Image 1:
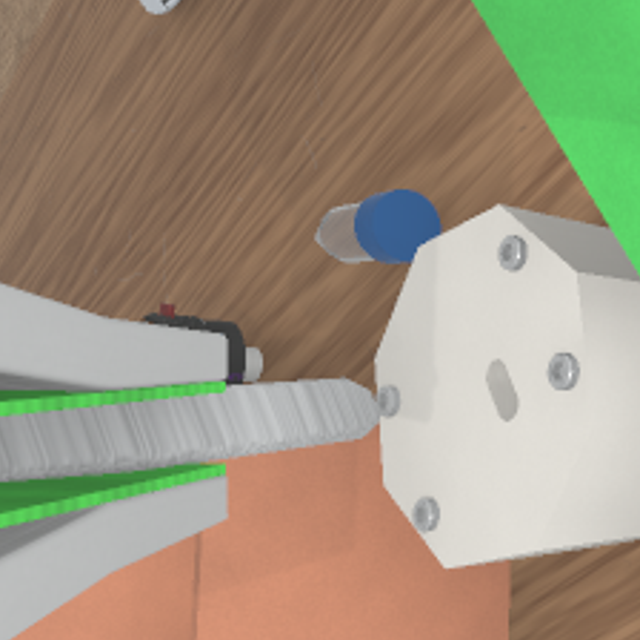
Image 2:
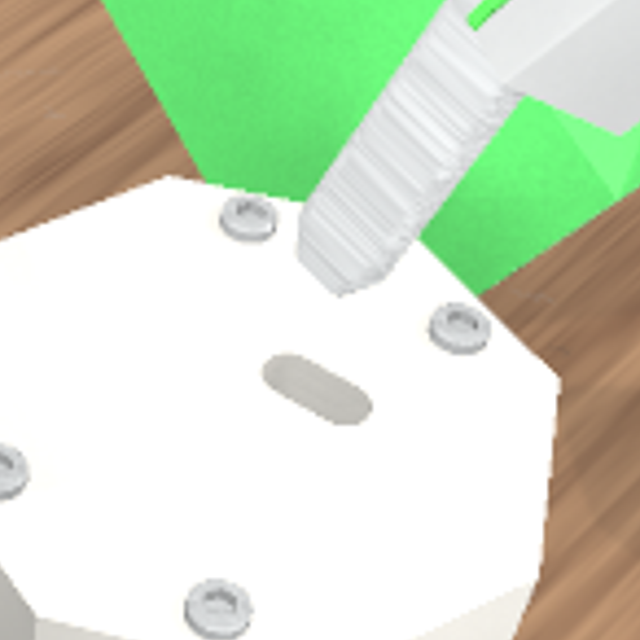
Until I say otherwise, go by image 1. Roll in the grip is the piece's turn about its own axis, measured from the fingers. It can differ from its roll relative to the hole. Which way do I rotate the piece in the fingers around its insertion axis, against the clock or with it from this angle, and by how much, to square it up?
With the clock, 26°

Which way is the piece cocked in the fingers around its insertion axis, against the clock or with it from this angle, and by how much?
Against the clock, 26°

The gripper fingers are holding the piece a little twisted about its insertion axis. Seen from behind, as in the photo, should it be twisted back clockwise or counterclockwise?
Clockwise

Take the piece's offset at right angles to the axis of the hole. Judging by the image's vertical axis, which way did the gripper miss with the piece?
Down

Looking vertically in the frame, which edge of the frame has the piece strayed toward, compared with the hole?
The bottom edge

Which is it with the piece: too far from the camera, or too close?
Too far from the camera, 4.7 mm.

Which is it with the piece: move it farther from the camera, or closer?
Move it closer to the camera, 4.7 mm.

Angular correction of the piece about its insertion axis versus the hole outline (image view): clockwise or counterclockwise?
counterclockwise

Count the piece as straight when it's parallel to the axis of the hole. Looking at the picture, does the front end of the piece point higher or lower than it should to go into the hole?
higher

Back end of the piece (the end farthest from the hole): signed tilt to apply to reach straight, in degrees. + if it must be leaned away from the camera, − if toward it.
18°

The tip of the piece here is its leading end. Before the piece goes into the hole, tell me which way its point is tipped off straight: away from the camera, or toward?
Away
